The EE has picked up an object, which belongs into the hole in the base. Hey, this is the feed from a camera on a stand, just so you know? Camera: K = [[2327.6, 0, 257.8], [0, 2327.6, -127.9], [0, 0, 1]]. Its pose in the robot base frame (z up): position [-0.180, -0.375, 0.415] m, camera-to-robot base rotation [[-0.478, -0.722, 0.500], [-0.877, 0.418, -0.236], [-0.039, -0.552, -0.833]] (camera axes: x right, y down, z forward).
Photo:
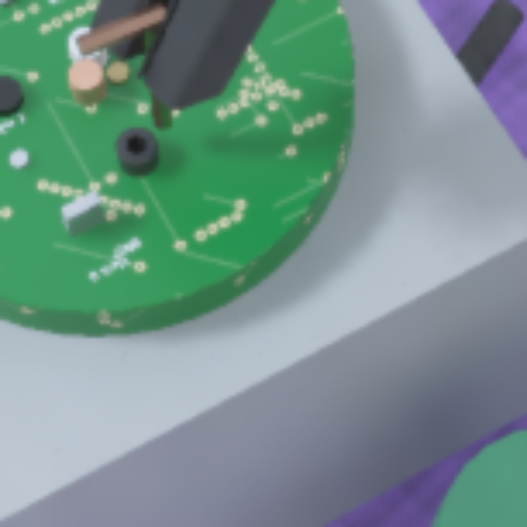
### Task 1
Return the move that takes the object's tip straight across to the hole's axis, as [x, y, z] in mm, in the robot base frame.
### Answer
[-0.4, 5.5, 0.0]
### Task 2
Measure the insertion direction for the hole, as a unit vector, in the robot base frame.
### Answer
[0.00, 0.00, -1.00]
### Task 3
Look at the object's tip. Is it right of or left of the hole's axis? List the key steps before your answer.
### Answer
Tip at [162, 122], hole at [136, 144]
Gap along the axis ≈ 2.3 mm
Pushed straight in, it lands at [163, 128]
Its miss has a component of 29.9 px right
Scale that way ≈ 5.87 px/mm
Offset = 29.9 / 5.87 = 5.1 mm
=> right
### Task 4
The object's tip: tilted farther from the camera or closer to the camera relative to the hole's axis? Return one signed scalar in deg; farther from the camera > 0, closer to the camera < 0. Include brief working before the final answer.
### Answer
If it were straight, the object would be seen about 28° from end-on
It's seen about 27° from end-on
Its top leans 28 - 27 = 1° closer to the camera, so its tip points farther from the camera
=> 1
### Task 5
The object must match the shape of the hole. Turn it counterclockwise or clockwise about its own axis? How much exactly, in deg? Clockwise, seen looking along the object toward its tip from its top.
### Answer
Can't tell exactly from this view: somewhere between 7° clockwise and 36° counterclockwise. A closer look or another angle would help.
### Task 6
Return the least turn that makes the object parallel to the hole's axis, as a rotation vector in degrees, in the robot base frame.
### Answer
[-1, 1, 0]
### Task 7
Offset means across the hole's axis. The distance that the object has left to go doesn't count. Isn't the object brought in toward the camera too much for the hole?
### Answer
No
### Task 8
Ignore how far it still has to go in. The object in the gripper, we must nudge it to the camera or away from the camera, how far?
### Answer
To the camera, 2.1 mm.
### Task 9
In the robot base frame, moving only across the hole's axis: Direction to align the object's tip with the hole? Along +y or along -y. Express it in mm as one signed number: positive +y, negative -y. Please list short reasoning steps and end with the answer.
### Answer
Move right ≈ -5.1 mm, along [-0.32, -0.95, 0.00]
Move farther from the camera ≈ -2.1 mm, along [0.95, -0.32, 0.00]
y: -5.1 × -0.95 + -2.1 × -0.32 = 5.5 mm
=> 5.5
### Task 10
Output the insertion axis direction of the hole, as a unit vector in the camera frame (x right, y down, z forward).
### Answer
[0.04, 0.55, 0.83]
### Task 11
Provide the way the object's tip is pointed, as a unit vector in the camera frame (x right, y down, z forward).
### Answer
[0.01, 0.54, 0.84]
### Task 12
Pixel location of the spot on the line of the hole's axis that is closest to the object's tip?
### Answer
[135, 138]
